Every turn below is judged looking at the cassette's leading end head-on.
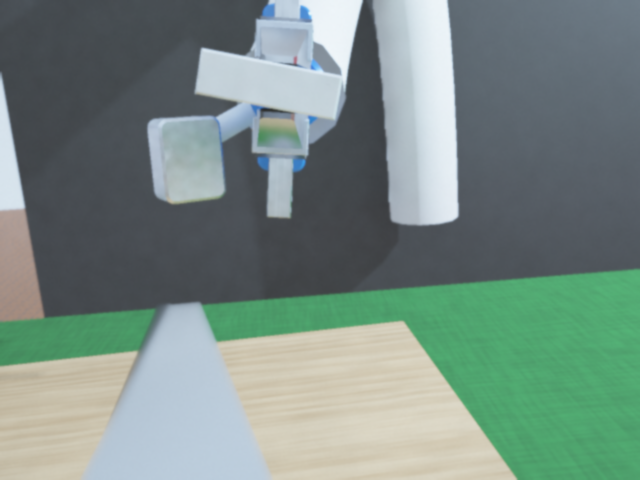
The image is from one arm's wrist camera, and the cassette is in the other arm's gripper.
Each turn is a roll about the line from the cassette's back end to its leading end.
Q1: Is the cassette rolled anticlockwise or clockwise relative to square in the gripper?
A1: clockwise
